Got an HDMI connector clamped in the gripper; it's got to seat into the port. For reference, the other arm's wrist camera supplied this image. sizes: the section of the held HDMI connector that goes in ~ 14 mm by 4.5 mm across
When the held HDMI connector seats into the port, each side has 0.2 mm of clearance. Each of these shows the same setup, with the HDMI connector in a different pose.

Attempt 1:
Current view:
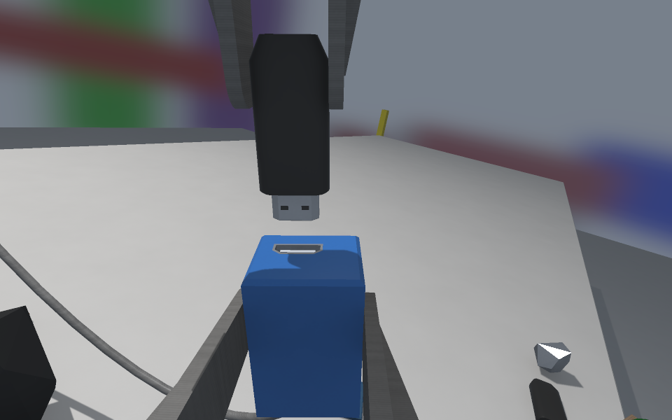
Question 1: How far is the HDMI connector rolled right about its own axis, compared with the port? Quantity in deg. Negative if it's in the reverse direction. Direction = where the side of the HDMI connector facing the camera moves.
0
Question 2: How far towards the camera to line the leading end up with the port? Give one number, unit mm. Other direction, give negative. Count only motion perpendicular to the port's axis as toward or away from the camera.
0.0
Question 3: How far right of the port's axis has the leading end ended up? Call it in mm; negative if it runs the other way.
0.0
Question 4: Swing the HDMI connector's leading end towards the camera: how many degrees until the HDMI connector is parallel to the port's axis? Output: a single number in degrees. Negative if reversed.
0
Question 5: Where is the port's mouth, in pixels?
[297, 248]
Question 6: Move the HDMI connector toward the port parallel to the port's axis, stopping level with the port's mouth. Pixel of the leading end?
[297, 248]
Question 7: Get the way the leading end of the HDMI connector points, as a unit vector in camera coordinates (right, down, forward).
[-0.01, 0.92, 0.39]

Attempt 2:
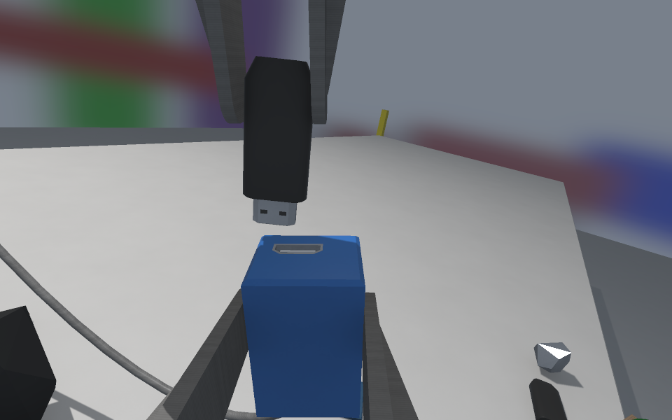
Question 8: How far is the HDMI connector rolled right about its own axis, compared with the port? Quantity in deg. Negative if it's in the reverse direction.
-1
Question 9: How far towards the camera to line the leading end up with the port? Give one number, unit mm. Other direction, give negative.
9.3
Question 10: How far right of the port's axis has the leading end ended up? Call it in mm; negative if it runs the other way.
-7.1
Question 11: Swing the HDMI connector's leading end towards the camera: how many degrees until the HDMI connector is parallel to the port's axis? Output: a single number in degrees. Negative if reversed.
-2
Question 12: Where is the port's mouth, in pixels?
[297, 248]
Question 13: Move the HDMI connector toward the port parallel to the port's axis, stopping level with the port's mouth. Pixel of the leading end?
[275, 237]
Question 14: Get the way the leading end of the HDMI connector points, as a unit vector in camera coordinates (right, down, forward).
[-0.10, 0.94, 0.34]

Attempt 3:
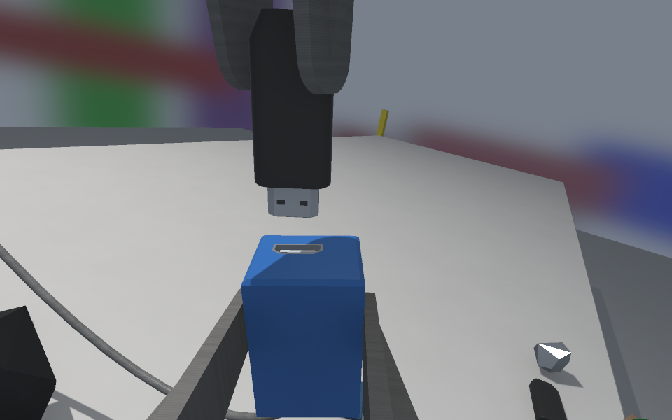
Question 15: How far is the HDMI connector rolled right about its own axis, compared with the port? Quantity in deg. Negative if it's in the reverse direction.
-1
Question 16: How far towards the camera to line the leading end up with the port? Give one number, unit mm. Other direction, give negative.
-7.5
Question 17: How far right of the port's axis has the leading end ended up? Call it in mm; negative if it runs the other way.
-0.8
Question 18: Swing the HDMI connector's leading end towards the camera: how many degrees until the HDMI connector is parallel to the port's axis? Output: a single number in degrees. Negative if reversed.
-3
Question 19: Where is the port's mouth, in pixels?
[297, 248]
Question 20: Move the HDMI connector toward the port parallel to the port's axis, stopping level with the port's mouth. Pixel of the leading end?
[295, 261]
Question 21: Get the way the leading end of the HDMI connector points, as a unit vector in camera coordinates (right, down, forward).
[-0.04, 0.94, 0.35]

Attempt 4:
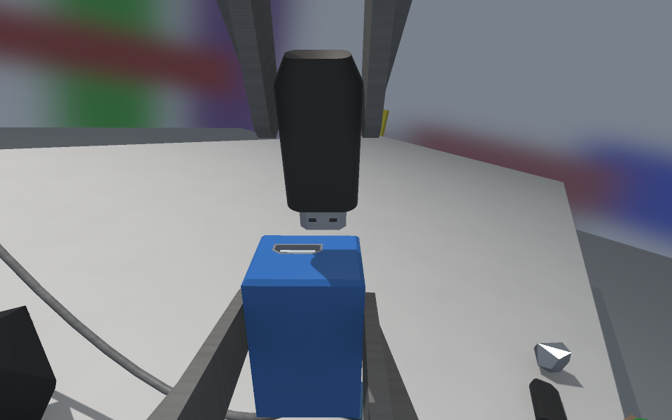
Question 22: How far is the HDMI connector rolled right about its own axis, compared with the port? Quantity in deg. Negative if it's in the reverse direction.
0
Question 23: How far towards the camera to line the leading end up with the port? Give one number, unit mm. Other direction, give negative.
-0.7
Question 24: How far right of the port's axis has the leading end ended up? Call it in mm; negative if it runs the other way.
8.3
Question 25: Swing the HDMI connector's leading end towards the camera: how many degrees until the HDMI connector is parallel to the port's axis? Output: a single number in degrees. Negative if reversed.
16
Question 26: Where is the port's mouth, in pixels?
[297, 248]
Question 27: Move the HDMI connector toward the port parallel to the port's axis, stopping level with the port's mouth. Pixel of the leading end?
[323, 249]
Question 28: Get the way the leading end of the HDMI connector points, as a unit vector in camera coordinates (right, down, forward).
[0.00, 0.77, 0.63]

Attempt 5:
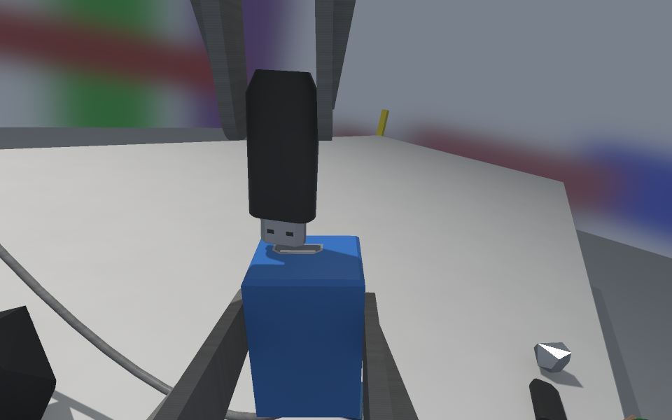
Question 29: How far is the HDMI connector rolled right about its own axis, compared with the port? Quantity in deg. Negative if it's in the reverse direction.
-12
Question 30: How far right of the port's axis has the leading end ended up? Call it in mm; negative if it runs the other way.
-4.6
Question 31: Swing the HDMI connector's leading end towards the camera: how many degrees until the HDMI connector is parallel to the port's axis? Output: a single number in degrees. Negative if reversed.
-2
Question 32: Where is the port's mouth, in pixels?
[297, 248]
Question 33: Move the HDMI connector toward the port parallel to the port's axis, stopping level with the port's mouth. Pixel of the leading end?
[282, 249]
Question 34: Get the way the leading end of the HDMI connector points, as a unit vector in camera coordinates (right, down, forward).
[-0.06, 0.94, 0.35]

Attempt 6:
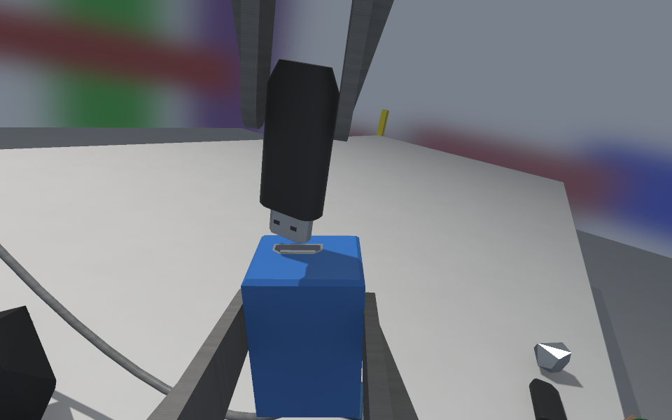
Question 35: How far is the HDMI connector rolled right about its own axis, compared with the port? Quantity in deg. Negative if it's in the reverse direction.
-28
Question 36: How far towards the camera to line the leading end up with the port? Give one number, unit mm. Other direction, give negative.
0.6
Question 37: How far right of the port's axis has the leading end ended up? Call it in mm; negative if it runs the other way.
-2.8
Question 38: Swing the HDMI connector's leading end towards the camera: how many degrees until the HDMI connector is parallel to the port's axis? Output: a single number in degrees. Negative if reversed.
2
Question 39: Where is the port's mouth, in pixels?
[297, 248]
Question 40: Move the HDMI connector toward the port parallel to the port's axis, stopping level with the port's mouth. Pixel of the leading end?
[288, 248]
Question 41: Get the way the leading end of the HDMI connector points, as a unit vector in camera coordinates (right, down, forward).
[-0.14, 0.91, 0.39]
